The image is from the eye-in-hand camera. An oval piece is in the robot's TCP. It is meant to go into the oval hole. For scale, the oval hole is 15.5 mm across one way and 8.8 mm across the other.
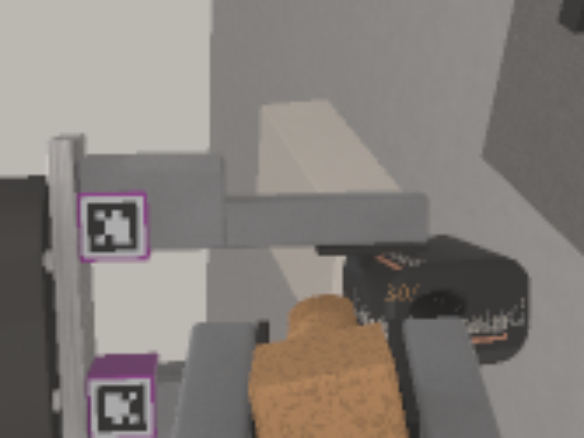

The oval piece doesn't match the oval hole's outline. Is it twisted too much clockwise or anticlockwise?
anticlockwise
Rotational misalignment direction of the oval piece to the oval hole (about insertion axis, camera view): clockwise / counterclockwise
counterclockwise
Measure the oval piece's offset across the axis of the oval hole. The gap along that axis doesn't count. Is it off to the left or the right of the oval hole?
left
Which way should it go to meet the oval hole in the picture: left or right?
Right
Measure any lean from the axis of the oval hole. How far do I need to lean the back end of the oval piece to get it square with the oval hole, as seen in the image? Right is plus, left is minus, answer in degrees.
17°
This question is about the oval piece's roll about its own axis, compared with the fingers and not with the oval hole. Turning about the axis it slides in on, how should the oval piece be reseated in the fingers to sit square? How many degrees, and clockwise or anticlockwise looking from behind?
10 degrees clockwise
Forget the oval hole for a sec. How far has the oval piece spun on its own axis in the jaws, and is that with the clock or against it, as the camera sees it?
10 degrees against the clock
